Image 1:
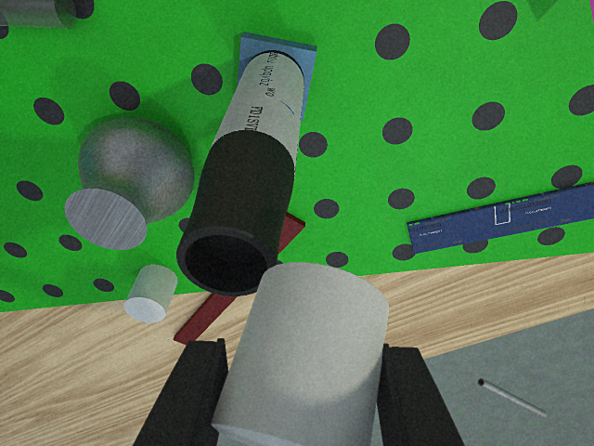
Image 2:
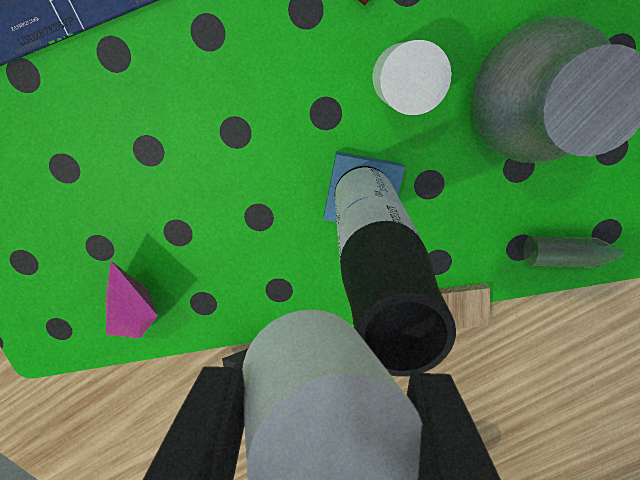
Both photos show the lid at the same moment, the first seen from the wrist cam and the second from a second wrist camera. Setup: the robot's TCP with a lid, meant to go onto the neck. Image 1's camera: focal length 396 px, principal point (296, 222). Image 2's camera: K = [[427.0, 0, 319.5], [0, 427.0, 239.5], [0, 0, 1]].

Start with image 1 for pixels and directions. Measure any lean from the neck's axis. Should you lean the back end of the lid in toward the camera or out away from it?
toward
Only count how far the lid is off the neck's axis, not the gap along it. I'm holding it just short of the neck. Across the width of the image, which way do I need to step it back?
To the left.
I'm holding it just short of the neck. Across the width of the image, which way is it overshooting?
To the right.
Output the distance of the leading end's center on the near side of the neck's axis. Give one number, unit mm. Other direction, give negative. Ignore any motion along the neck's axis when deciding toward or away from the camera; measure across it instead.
5.1
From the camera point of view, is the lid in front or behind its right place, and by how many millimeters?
In front, 5.1 mm
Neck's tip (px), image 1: (226, 265)
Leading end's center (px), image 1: (323, 296)
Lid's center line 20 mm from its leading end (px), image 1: (301, 385)
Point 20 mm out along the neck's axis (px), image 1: (208, 333)
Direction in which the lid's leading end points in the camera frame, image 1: [0.25, -0.79, 0.56]
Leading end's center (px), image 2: (306, 370)
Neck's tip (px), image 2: (405, 337)
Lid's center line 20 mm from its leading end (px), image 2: (324, 418)
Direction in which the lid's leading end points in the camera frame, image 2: [-0.20, -0.16, 0.97]
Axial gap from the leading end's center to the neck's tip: 10.3 mm
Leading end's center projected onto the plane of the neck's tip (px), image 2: (307, 343)
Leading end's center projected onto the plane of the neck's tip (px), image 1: (323, 263)
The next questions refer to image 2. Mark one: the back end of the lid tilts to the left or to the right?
right
